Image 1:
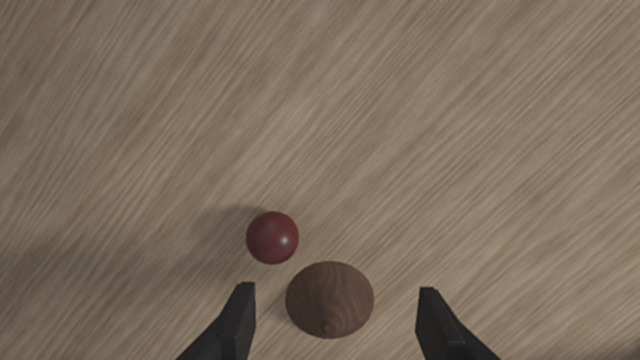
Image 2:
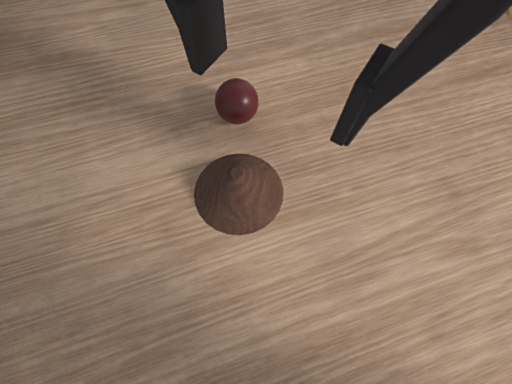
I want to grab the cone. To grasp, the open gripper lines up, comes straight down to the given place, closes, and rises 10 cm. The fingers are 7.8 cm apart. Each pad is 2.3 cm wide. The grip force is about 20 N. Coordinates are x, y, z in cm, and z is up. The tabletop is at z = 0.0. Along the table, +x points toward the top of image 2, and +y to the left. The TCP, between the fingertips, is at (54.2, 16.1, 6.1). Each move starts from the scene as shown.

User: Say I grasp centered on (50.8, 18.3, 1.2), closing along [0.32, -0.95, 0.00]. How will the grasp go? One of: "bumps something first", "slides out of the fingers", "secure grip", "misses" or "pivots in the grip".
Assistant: slides out of the fingers

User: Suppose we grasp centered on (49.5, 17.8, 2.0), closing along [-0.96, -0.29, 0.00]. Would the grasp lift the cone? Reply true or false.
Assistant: false
